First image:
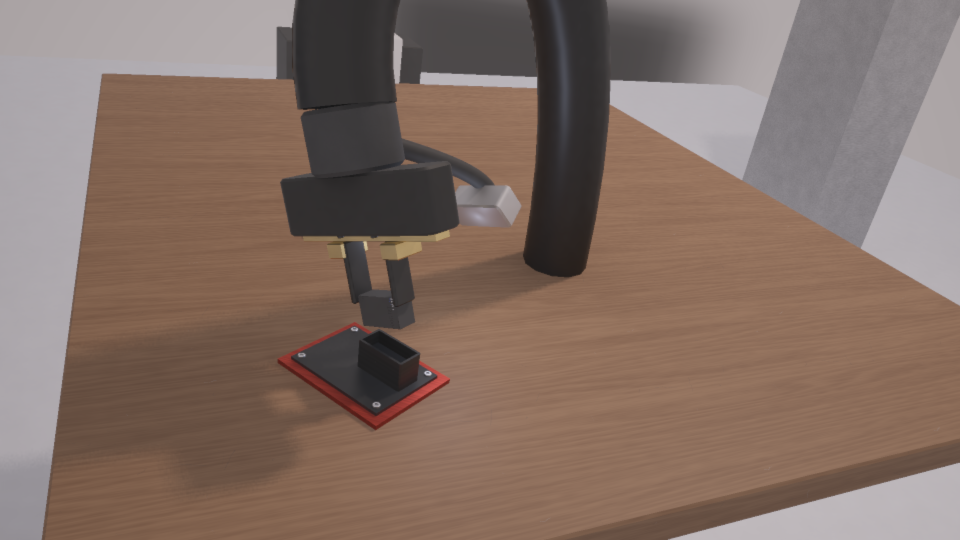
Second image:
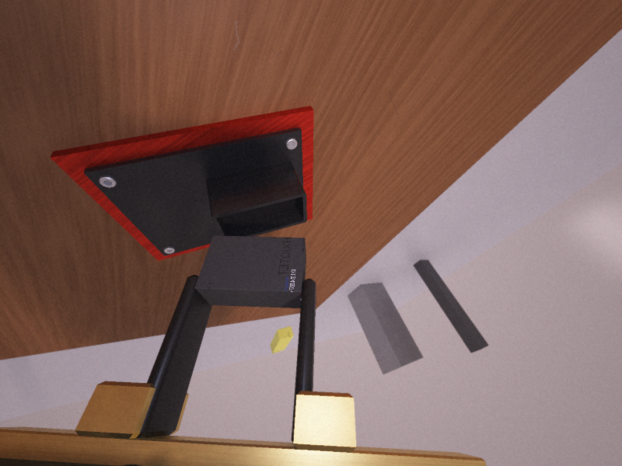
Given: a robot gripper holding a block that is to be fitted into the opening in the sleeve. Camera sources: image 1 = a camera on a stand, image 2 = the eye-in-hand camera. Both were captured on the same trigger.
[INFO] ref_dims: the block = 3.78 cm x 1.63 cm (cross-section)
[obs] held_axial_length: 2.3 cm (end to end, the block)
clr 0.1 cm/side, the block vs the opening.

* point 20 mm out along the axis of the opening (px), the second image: (274, 253)

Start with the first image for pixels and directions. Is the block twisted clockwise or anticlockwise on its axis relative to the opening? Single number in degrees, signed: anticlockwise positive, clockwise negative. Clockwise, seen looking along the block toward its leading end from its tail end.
+0.9

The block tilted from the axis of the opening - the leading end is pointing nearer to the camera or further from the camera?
nearer

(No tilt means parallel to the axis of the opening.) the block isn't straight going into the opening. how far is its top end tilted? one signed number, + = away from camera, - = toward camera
+16.2°
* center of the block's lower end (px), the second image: (262, 247)
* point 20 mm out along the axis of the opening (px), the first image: (391, 323)
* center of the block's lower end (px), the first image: (389, 324)
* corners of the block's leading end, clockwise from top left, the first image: (363, 325), (378, 318), (415, 322), (400, 329)
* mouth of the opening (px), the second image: (264, 219)

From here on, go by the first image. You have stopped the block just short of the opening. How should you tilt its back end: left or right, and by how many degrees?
Right, 14.8°
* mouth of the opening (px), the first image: (389, 346)
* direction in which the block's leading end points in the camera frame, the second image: [0.04, -0.79, 0.61]
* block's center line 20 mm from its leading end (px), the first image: (384, 298)
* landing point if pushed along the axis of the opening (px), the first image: (387, 342)
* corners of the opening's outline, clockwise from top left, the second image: (216, 218), (302, 196), (303, 220), (227, 241)
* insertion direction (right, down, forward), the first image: [-0.13, 0.88, 0.46]

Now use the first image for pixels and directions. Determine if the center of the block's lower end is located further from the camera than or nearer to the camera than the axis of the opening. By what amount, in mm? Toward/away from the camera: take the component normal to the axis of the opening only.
further, 4 mm

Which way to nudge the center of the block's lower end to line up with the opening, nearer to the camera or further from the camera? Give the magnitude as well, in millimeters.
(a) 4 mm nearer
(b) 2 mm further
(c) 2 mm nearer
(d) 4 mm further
a
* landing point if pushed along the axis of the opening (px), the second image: (254, 219)

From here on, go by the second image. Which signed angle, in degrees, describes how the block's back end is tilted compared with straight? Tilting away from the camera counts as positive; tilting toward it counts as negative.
-2.4°
